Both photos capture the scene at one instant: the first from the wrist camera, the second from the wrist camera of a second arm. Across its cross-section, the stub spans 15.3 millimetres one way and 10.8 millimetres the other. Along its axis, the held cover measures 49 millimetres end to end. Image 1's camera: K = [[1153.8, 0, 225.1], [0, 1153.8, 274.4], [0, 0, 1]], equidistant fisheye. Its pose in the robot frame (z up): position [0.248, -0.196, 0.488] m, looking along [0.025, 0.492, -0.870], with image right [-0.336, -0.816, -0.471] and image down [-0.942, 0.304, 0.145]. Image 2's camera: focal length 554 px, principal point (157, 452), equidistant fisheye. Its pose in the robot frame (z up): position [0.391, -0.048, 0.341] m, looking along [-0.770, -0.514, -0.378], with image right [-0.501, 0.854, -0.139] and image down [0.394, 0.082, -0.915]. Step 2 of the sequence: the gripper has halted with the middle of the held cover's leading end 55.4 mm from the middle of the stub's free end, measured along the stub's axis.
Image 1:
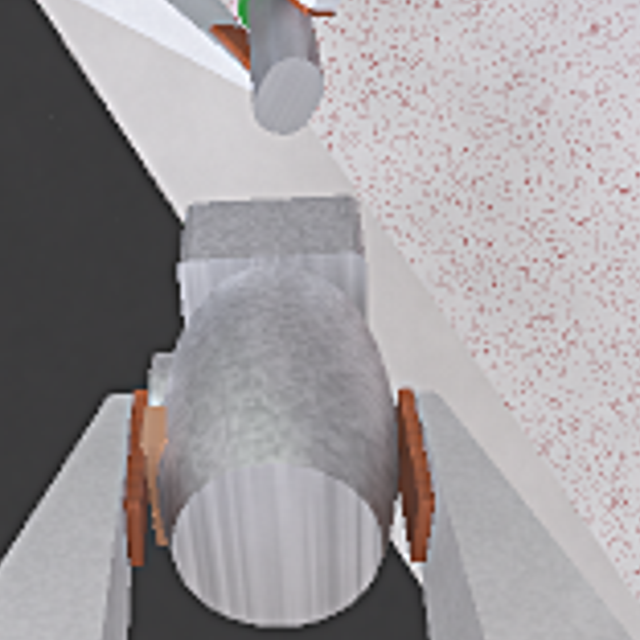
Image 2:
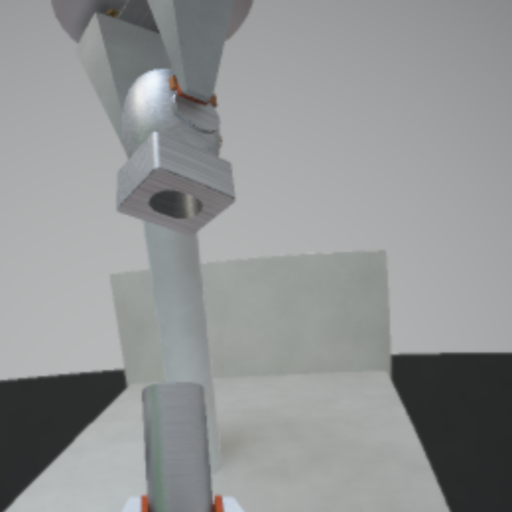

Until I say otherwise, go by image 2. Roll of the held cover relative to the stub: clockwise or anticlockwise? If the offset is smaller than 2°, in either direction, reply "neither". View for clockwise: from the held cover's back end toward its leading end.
anticlockwise
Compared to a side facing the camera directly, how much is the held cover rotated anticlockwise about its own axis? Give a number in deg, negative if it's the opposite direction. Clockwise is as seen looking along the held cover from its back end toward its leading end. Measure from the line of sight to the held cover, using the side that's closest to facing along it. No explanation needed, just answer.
+36
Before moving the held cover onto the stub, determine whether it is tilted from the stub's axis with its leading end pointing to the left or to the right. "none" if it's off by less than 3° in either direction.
none
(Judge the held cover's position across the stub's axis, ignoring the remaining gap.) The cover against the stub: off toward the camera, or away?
toward the camera
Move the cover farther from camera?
Yes
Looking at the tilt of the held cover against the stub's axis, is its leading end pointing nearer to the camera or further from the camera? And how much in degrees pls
2° further
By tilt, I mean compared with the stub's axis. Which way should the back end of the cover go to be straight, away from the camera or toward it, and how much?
Away from the camera, 2 degrees.
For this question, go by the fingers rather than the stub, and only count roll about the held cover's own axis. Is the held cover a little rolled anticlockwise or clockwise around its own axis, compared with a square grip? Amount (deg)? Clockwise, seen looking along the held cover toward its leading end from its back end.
4° anticlockwise
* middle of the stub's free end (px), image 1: (288, 96)
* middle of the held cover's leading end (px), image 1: (277, 284)
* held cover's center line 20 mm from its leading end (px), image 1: (277, 376)
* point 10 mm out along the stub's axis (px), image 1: (291, 121)
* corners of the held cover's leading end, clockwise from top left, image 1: (184, 202), (358, 193), (361, 359), (203, 366)
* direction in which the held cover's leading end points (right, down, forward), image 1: [0.04, -0.55, 0.83]
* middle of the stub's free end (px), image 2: (173, 390)
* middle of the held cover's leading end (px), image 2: (175, 204)
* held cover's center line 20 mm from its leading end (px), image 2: (172, 154)
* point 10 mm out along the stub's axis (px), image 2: (170, 353)
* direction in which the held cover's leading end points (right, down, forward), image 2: [0.03, 0.98, -0.21]
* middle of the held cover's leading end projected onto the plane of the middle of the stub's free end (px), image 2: (191, 386)
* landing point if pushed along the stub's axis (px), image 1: (264, 110)
